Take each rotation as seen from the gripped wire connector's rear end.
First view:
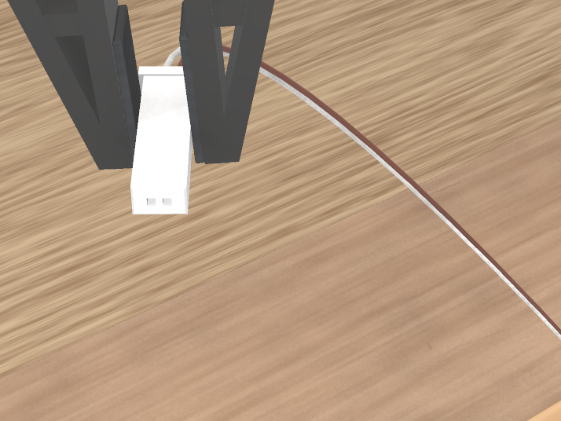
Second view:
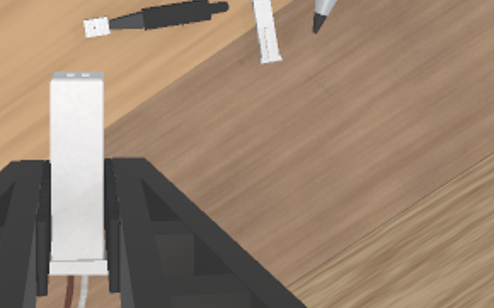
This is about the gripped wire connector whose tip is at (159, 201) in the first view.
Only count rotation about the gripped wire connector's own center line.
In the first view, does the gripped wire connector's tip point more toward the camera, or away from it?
toward
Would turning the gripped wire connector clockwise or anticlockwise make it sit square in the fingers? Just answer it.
clockwise
